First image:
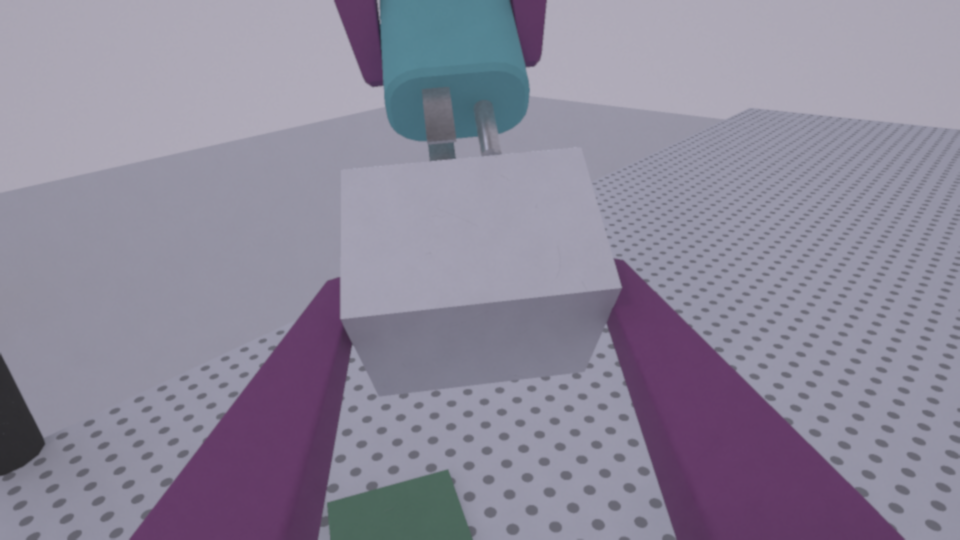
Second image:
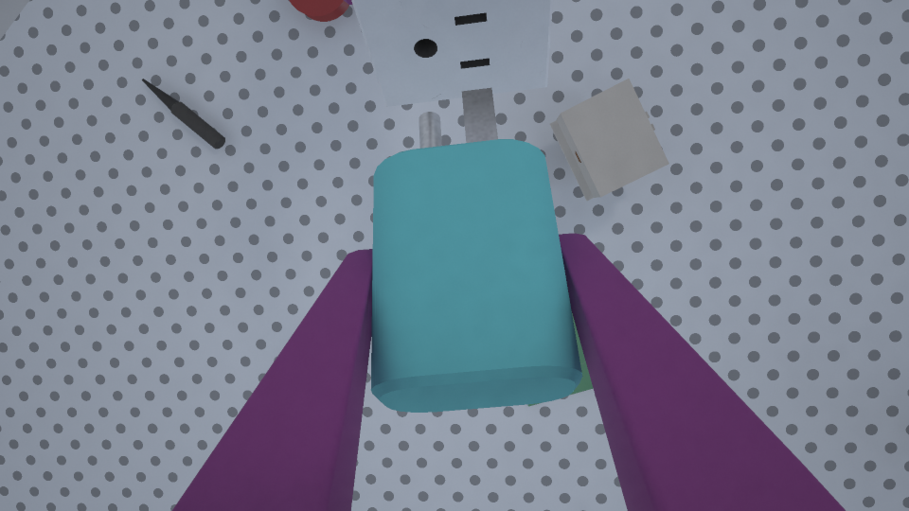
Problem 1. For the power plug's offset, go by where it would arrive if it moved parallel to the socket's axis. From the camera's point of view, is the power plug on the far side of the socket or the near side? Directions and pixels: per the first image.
The far side
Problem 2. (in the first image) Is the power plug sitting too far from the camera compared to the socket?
Yes
